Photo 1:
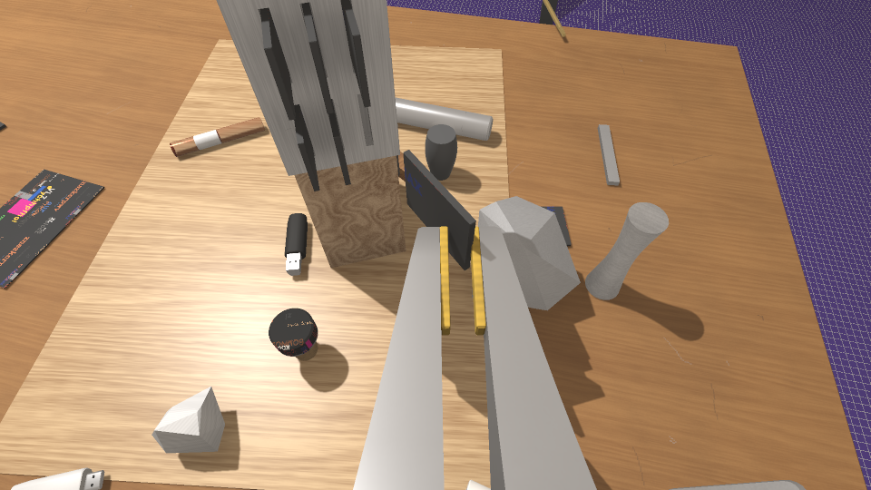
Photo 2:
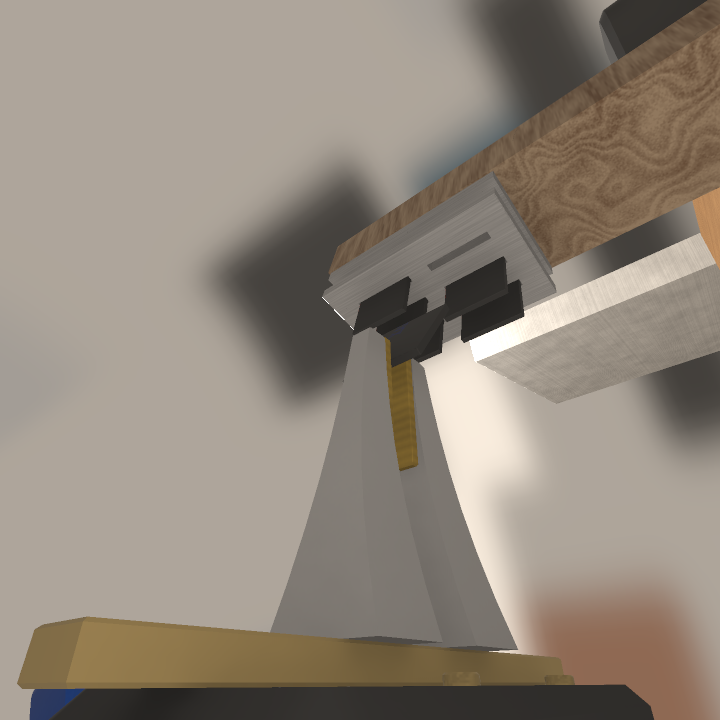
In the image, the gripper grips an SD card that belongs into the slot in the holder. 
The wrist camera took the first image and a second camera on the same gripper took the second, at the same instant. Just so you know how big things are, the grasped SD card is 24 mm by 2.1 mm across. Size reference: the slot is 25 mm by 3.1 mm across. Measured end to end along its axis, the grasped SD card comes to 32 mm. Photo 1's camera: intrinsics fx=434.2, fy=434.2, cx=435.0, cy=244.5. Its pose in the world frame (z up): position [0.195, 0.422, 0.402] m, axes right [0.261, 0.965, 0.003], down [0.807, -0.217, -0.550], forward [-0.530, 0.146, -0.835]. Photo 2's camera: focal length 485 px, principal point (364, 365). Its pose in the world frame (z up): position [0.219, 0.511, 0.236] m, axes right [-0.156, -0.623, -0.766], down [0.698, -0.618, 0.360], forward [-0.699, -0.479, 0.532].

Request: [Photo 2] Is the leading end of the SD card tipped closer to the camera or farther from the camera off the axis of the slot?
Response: Farther
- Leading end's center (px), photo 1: (407, 178)
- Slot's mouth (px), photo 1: (366, 121)
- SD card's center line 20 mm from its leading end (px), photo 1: (445, 220)
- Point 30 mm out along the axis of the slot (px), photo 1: (381, 178)
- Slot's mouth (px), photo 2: (458, 252)
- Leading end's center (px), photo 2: (414, 322)
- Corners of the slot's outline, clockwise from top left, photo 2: (426, 265), (486, 231), (491, 238), (431, 271)
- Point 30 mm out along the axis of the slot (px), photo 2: (456, 302)
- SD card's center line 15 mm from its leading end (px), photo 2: (399, 342)
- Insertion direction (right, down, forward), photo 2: [0.16, -0.70, 0.70]
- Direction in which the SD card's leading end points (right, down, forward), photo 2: [0.36, -0.44, 0.82]
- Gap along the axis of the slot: 41.3 mm
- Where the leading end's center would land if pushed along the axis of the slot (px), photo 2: (423, 250)
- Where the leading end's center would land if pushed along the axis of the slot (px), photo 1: (382, 96)
